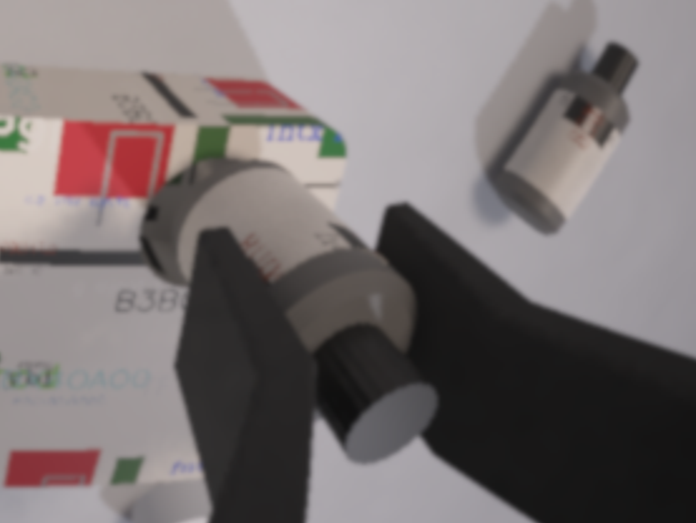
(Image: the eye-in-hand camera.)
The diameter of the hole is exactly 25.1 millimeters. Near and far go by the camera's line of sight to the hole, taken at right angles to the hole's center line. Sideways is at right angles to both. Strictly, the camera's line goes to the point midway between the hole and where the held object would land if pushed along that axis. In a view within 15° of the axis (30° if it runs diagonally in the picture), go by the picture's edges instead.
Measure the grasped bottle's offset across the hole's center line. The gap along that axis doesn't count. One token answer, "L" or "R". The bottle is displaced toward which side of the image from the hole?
R
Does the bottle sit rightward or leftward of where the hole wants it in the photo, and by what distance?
Rightward, 4 mm
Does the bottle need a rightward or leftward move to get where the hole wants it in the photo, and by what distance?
Leftward, 4 mm
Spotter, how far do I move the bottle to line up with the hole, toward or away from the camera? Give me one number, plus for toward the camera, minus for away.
-2 mm
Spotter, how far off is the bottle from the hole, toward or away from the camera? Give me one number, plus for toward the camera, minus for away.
+2 mm
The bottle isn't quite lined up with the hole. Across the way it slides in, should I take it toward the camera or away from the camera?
away
